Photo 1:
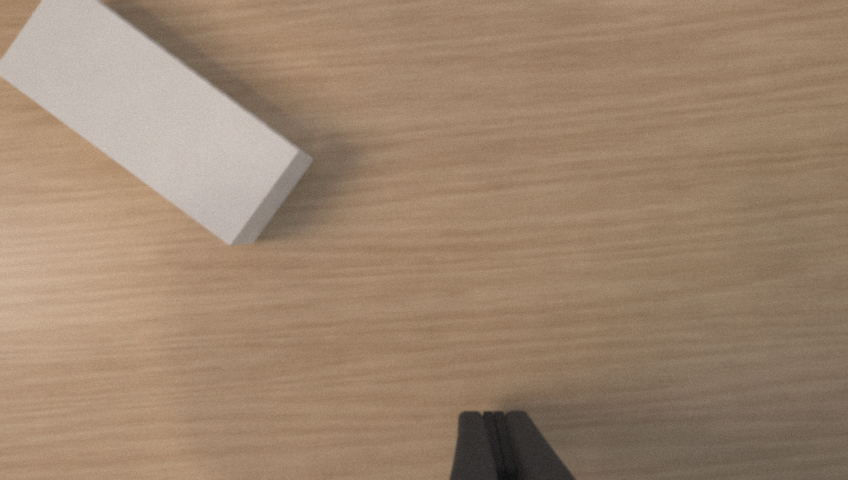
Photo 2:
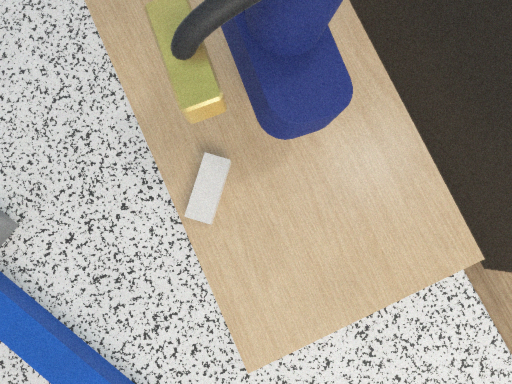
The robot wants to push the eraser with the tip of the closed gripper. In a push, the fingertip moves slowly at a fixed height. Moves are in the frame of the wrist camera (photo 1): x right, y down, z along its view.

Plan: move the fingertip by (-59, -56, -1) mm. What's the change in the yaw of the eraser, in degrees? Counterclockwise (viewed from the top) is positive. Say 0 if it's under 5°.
0

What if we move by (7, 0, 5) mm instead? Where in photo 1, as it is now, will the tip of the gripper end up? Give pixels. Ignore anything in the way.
(522, 422)
